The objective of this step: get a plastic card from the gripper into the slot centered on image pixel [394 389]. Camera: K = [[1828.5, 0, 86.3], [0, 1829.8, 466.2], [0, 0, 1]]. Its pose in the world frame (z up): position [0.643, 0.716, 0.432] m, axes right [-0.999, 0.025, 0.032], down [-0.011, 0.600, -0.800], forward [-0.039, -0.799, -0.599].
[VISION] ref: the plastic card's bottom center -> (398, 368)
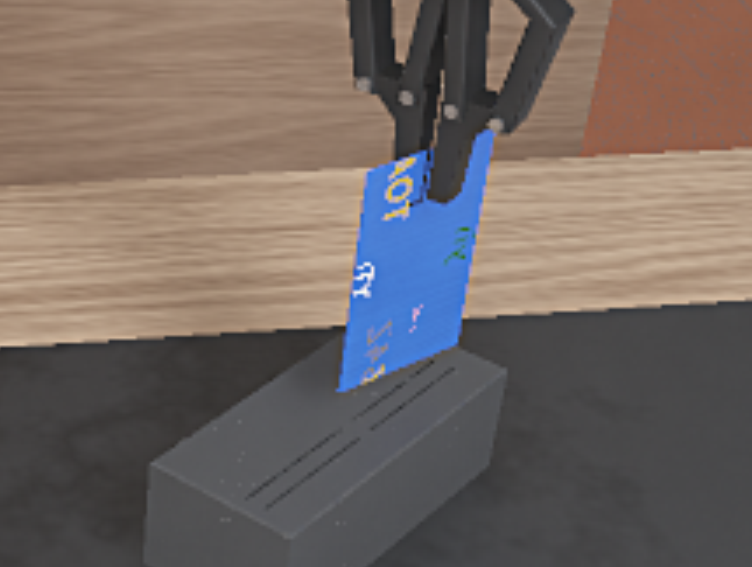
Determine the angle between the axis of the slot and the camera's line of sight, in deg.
56 deg

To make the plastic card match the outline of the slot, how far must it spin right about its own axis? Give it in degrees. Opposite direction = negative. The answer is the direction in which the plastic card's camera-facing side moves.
15

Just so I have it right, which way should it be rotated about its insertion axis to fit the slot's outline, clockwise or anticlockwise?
Anticlockwise

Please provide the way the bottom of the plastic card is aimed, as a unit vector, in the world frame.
[-0.01, -0.04, -1.00]

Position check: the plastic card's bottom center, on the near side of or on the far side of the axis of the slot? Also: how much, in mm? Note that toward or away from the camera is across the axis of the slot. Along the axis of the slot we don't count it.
Unclear from this view: probably between 15 mm to the near side and 5 mm to the near side. I'd look again from closer, or from another side.

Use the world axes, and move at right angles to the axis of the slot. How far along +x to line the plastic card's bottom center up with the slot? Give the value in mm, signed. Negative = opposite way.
-2

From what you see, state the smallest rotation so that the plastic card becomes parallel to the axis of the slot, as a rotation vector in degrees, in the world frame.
[2, -1, 0]

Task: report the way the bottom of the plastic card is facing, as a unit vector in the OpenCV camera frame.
[-0.02, 0.78, 0.63]

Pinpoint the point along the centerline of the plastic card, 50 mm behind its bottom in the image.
(417, 245)

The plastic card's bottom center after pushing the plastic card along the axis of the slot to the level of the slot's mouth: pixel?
(392, 406)

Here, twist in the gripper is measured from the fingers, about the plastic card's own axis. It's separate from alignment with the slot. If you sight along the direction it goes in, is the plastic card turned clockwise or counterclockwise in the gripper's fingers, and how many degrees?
Clockwise, 22 degrees

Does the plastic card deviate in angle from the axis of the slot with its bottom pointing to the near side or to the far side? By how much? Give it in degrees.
far side, 2 deg

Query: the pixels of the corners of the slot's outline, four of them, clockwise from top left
(351, 419), (432, 360), (435, 361), (354, 421)

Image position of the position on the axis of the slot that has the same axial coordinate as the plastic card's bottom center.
(400, 351)
